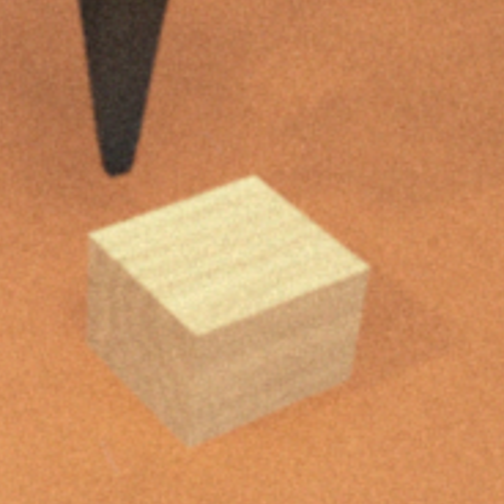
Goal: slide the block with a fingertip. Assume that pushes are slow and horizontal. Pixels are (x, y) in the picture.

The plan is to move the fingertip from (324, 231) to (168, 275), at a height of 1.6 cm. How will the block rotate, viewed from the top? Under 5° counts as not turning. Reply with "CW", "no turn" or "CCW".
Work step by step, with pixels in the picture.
In the picture, it goes mostly left.
The center of mass is at (221, 308). Projected to the push's height, it's at (220, 323).
The push's line passes above the center of mass.
Pushing left, above the center of mass, turns it counterclockwise.
Answer: CCW
